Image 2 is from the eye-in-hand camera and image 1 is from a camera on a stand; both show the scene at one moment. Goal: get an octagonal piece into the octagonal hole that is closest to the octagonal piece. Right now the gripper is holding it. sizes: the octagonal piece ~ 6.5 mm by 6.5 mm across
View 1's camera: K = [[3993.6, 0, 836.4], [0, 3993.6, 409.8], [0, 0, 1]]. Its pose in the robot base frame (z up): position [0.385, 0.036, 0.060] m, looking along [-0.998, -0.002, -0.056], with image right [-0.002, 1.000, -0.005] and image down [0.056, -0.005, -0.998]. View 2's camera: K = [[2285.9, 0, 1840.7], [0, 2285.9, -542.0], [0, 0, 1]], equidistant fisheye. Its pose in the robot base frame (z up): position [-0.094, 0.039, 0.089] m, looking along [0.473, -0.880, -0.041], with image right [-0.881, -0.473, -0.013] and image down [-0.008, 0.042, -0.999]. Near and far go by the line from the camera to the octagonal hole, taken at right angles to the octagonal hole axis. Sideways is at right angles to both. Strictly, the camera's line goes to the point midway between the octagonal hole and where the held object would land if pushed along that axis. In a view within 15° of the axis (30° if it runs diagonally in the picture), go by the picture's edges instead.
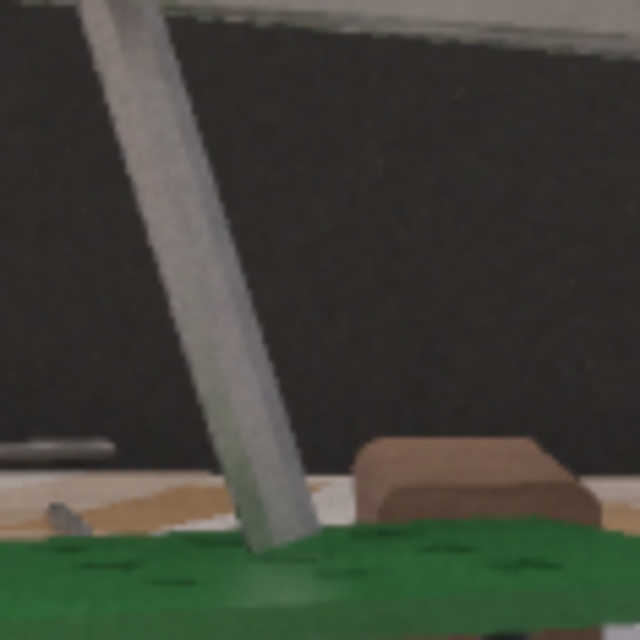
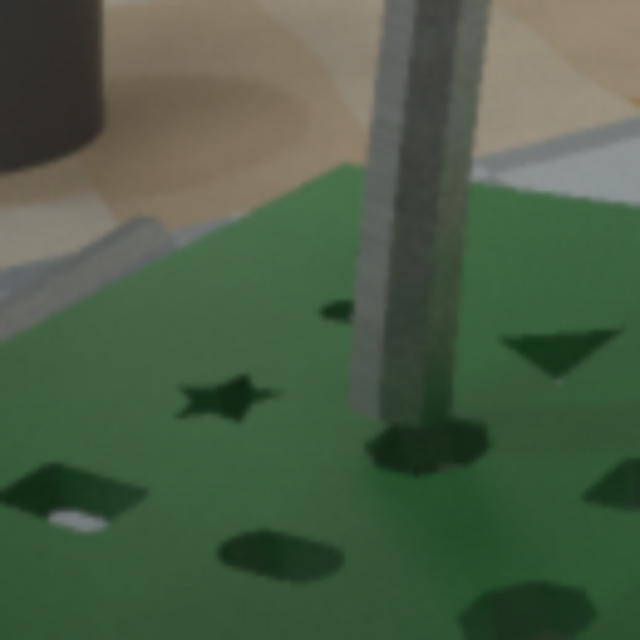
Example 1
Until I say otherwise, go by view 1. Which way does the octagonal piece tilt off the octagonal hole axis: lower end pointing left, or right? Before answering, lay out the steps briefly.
Lower end at (284,542)
30 mm back along its center line: (183,217)
If it were straight, that would be at (280,202)
The difference has a component of 96.6 px left
At about 11.48 px/mm, that's 96.6 / 11.48 = 8.4 mm
Its tail end leans asin(8.4 / 30) = 16° that way, so its lower end points right
Final answer: Right
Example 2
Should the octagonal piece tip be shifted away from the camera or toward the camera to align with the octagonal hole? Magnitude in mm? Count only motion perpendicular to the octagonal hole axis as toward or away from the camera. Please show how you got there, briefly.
View 1: lower end at (284,542), octagonal hole at (283,557)
View 2: lower end at (398,408), octagonal hole at (430,444)
Let g be the gap along the axis, d the offset away from view 1's camera, and s the offset to the right in view 1
s ≈ 0.1 mm
In view 1 it looks 1.3 mm out along the axis: 1.0 g + 0.09 d = 1.3
In view 2 it looks -1.5 mm across the axis (right is positive): 0.52 d - 0.85 s = -1.5
Solving: g = 1.5 mm, d = -2.7 mm
Final answer: Away, 2.7 mm
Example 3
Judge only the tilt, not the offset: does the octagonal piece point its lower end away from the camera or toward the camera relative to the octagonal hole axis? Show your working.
If it were straight, the octagonal piece would be seen about 85° from end-on
It's seen about 88° from end-on
Its tail end leans 88 - 85 = 3° away from the camera, so its lower end points toward the camera
Final answer: Toward
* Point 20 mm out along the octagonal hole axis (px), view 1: (280,333)
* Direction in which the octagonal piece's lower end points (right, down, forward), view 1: [0.29, 0.96, 0.04]
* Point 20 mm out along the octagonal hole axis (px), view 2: (371,128)
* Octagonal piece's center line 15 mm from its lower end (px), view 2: (418,170)
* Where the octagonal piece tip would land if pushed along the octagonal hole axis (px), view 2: (403,432)
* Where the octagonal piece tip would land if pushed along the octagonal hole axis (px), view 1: (284,560)
